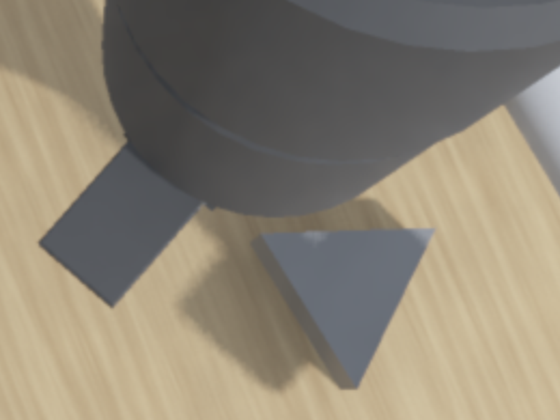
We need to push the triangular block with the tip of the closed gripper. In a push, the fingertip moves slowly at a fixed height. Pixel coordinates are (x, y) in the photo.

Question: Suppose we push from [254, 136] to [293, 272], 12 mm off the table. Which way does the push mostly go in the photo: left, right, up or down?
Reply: down

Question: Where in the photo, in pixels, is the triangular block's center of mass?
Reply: [342, 286]

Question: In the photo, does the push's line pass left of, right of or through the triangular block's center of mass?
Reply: Left of it

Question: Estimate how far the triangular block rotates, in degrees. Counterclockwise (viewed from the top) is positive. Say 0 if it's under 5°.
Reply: 29
